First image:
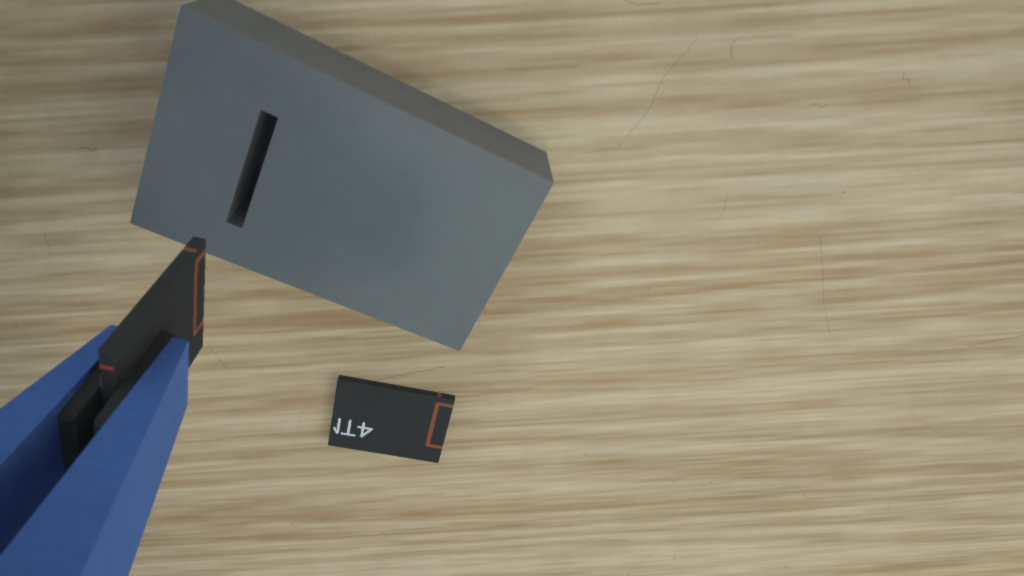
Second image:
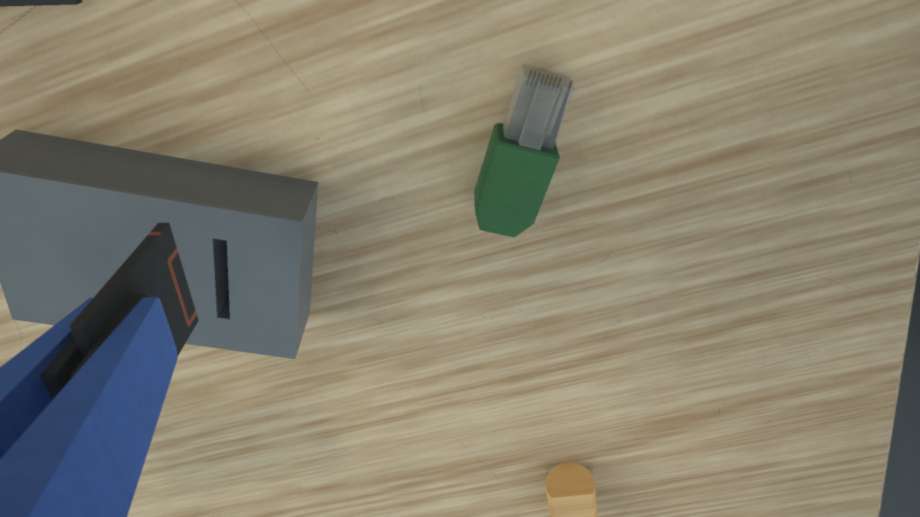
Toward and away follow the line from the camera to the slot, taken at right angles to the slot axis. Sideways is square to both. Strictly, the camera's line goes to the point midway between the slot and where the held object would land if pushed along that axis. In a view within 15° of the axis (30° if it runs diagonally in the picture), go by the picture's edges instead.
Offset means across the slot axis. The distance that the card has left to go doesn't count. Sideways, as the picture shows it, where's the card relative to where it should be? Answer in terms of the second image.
Too far left
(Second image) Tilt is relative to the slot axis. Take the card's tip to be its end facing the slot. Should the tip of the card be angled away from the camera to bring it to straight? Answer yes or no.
no
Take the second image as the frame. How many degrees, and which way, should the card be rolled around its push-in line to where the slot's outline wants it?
11.0° clockwise.
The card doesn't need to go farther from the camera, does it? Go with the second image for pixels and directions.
Yes, it does.
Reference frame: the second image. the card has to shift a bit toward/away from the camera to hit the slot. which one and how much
away, 15.0 mm
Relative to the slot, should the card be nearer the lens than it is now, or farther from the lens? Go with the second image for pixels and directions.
Farther
